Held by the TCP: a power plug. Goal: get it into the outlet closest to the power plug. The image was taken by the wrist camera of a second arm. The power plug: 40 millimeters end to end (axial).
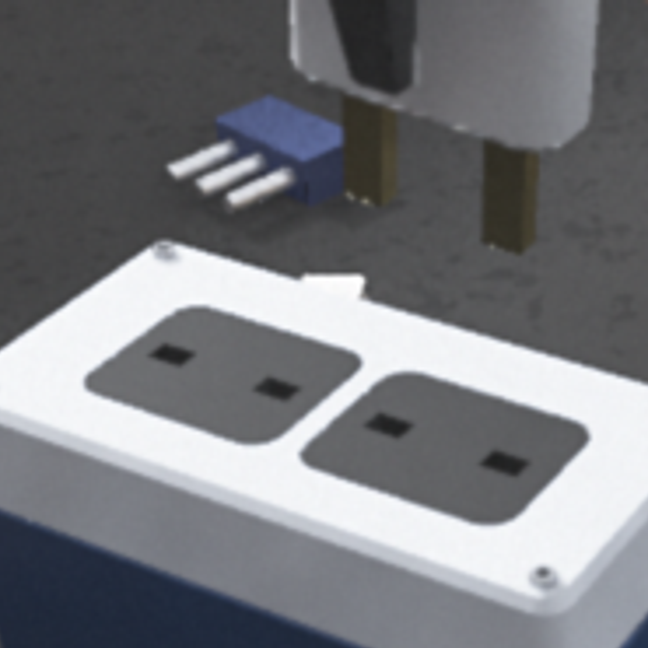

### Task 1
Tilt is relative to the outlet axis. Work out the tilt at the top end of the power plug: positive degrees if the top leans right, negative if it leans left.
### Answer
+4°
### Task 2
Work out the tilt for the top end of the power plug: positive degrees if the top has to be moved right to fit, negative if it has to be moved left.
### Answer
-4°
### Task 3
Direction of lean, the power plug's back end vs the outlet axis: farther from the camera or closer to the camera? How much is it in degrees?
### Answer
3° closer
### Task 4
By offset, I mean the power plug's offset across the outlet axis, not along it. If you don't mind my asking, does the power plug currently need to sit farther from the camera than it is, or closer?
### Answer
farther
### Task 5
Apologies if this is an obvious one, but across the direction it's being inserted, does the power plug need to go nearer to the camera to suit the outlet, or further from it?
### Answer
further
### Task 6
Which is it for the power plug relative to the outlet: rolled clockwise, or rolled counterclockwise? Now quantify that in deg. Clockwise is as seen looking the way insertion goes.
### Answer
2° counterclockwise
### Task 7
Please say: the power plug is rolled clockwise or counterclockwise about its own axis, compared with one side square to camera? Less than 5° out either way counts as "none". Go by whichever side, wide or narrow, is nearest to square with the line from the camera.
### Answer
clockwise
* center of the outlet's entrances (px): (446, 444)
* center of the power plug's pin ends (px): (438, 221)
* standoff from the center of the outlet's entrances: 0.044 m
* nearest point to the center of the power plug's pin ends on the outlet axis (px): (427, 185)
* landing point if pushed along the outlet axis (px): (456, 482)
